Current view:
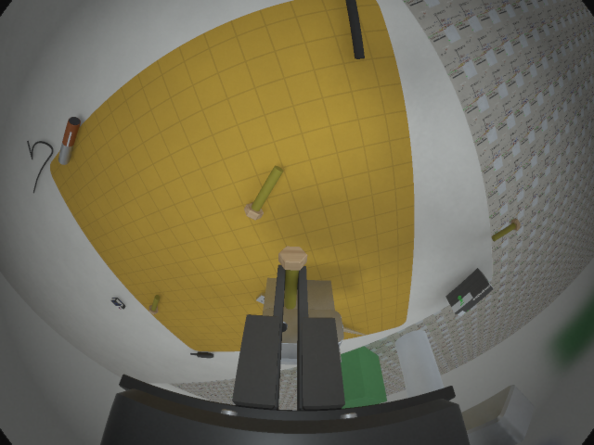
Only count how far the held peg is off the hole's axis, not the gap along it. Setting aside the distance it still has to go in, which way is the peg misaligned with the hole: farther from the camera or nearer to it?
Farther
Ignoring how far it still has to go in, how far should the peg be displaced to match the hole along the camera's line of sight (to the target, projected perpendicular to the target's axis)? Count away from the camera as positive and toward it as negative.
-3.9 mm
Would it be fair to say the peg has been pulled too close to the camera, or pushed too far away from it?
pushed
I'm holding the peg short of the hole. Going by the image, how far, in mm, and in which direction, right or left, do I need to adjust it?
5.0 mm, left
